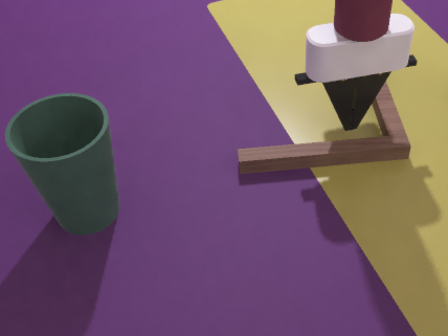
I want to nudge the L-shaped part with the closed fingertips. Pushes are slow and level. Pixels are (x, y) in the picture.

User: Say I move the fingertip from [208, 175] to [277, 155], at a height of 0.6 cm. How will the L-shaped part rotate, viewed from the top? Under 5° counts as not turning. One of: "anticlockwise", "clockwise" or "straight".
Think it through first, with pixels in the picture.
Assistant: In the picture, it goes mostly right.
The center of mass is at [349, 132].
The push's line passes through the center of mass.
Pushing right, through the center of mass, slides it with almost no turn.
Answer: straight
